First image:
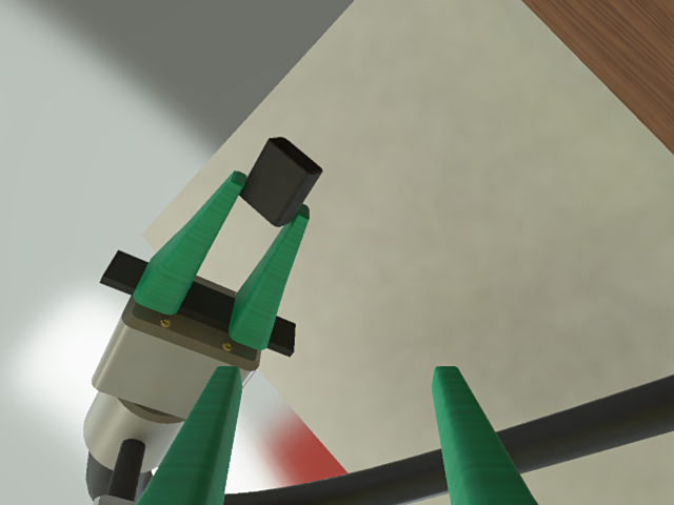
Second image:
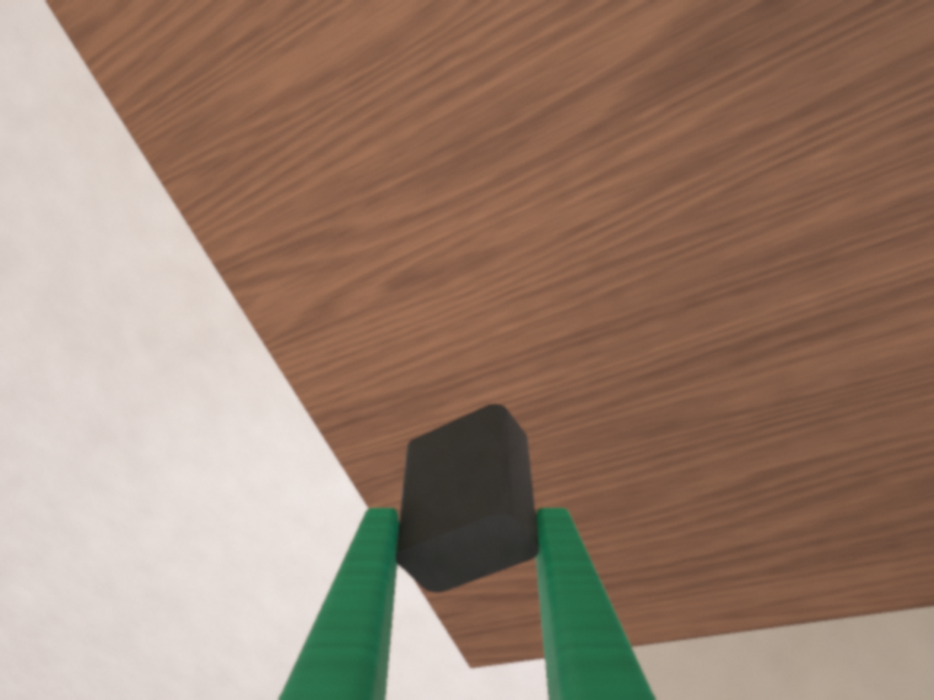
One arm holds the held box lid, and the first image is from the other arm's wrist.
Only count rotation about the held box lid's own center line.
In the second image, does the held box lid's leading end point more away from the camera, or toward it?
Away
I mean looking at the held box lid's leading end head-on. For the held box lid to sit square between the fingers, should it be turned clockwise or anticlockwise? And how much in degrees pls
Anticlockwise, 31 degrees
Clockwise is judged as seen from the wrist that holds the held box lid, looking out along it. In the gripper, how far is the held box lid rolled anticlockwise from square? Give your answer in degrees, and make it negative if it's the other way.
31
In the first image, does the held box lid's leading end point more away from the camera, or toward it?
Toward
